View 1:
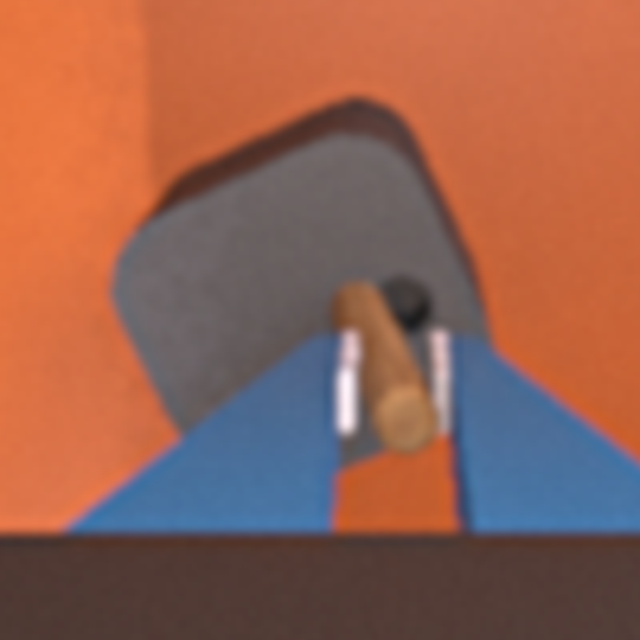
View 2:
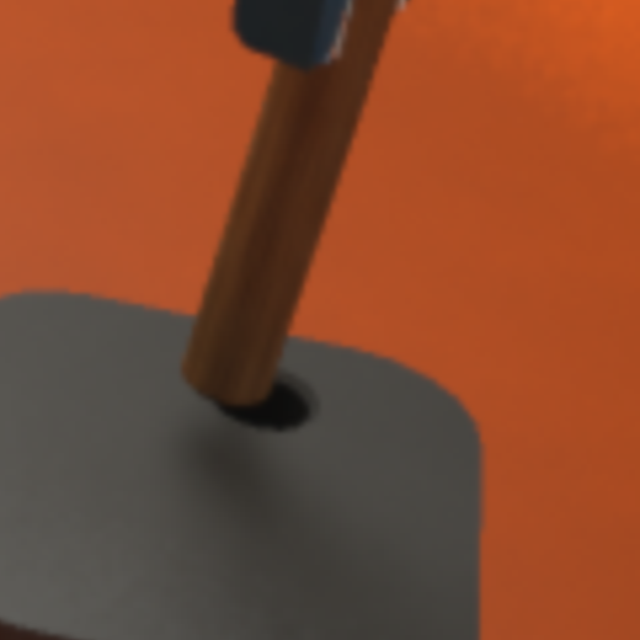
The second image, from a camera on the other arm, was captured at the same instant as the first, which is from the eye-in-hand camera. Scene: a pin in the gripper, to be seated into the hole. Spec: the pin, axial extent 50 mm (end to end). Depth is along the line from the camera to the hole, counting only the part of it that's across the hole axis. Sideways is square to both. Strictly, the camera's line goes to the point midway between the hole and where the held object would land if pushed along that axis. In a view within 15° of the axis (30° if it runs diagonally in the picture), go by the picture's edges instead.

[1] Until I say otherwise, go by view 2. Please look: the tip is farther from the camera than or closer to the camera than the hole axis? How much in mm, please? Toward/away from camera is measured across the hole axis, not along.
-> Closer, 5 mm
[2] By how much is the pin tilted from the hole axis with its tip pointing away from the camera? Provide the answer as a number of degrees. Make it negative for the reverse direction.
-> -7
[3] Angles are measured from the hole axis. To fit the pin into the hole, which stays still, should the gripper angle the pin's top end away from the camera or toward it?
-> Angle the top end 7 degrees toward the camera.
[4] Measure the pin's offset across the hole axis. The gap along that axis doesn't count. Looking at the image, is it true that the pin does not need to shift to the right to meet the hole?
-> No
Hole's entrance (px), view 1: (401, 308)
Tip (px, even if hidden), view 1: (355, 307)
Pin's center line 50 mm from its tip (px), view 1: (408, 422)
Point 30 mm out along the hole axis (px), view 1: (402, 372)
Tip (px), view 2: (222, 388)
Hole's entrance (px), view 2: (263, 396)
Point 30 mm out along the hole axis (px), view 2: (352, 77)
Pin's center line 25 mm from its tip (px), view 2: (312, 103)
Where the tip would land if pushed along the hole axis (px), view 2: (212, 422)
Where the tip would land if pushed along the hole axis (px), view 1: (355, 300)
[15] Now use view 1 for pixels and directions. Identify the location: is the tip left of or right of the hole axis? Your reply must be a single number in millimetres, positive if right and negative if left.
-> -6
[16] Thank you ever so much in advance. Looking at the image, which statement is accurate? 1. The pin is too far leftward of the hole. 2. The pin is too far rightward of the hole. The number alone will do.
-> 1
